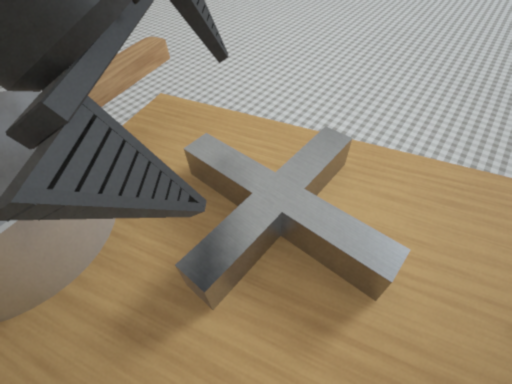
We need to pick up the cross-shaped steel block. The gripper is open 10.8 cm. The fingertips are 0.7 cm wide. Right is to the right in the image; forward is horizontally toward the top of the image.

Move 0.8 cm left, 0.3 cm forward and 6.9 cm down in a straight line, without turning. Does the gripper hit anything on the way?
Yes.
